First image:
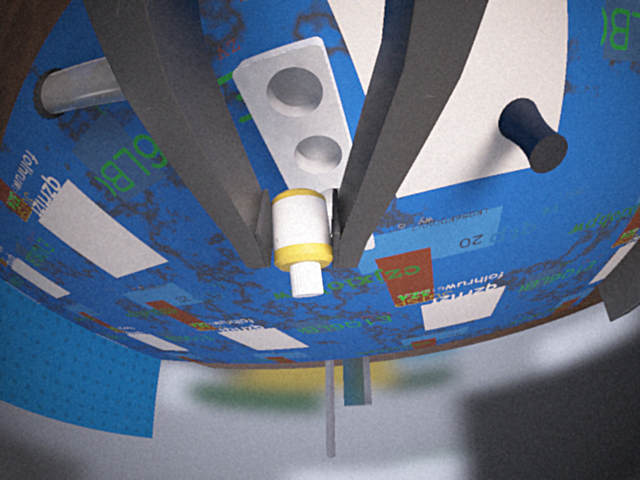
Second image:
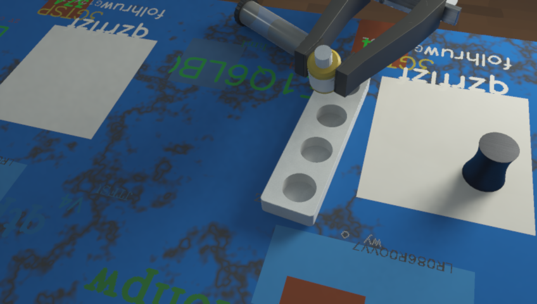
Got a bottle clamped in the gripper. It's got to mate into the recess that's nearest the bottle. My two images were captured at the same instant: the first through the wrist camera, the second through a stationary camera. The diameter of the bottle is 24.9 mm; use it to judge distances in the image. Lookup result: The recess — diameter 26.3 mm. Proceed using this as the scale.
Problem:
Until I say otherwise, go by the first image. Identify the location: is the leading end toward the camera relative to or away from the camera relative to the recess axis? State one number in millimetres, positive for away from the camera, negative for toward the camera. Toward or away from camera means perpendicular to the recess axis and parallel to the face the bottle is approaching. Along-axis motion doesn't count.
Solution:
-0.3

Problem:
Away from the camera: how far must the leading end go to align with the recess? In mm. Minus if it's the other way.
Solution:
0.3

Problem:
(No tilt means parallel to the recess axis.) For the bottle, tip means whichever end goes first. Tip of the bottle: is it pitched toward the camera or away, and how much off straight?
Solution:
Toward, 17°

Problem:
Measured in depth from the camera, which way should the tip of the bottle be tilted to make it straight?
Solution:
Away from the camera

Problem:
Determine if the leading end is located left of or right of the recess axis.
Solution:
left

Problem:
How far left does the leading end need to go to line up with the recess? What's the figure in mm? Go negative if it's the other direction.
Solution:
-8.8

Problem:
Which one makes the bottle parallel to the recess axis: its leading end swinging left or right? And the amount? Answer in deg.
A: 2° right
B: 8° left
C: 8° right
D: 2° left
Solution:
C
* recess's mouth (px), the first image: [318, 155]
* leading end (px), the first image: [298, 199]
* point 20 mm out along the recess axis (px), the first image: [317, 179]
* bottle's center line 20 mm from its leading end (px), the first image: [302, 241]
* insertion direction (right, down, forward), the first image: [-0.01, -0.82, 0.58]
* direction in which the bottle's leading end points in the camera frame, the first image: [-0.12, -0.94, 0.30]
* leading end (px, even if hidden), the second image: [325, 81]
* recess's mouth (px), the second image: [331, 115]
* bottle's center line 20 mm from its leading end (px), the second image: [324, 68]
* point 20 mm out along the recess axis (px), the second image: [332, 99]
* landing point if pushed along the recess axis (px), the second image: [323, 110]
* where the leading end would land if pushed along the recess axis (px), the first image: [302, 154]
